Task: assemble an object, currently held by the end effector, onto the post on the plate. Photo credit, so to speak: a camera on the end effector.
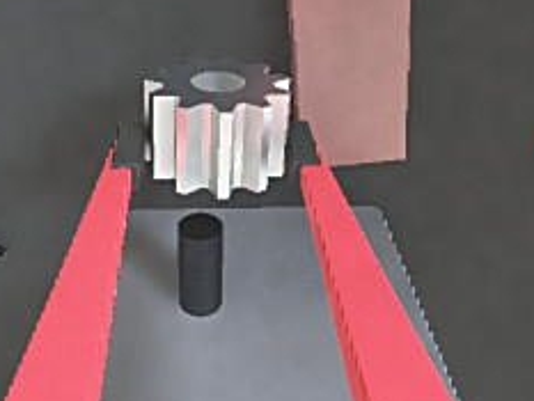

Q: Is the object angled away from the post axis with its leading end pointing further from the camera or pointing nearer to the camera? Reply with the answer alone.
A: Nearer

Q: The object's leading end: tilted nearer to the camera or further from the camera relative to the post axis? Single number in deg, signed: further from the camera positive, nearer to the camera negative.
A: -2
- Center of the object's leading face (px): [215, 160]
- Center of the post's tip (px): [200, 226]
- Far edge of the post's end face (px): [200, 212]
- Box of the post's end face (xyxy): [177, 212, 223, 240]
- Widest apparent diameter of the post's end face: 46 px
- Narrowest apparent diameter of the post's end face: 28 px
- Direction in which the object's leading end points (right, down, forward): [-0.04, 0.92, 0.39]
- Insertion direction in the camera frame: [-0.01, 0.91, 0.43]
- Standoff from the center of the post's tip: 20.6 mm
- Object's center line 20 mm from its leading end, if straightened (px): [215, 93]
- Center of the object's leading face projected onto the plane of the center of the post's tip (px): [215, 223]
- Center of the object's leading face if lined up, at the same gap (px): [199, 163]
